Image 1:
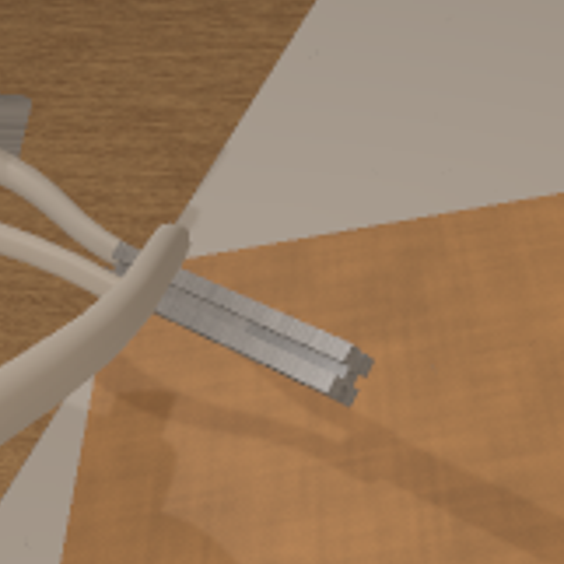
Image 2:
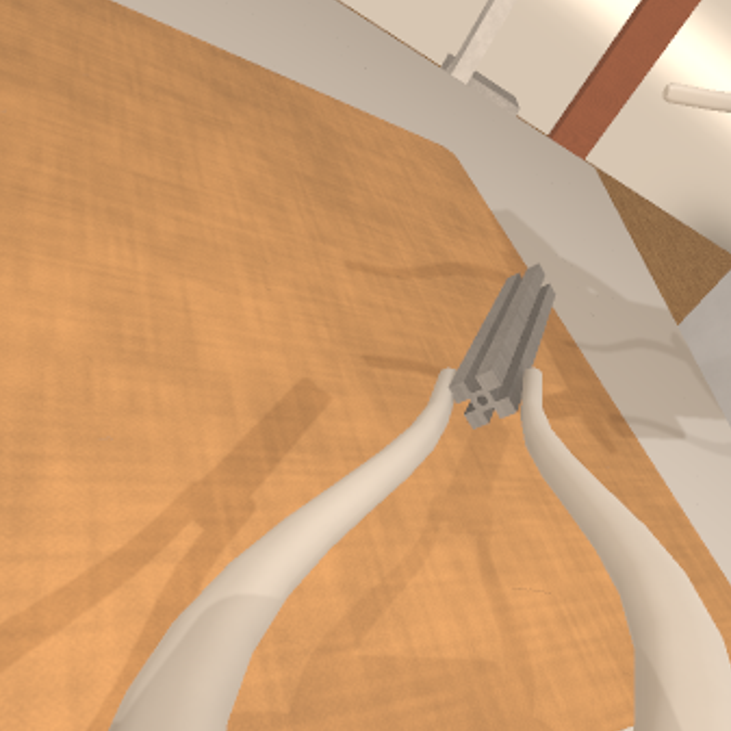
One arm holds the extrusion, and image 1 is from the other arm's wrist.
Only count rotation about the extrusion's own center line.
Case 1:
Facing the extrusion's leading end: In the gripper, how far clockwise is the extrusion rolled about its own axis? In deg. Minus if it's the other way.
27
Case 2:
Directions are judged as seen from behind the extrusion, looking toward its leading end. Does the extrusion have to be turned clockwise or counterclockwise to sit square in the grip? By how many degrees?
Clockwise, 27°
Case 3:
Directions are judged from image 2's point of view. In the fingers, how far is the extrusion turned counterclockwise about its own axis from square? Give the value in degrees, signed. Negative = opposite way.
27
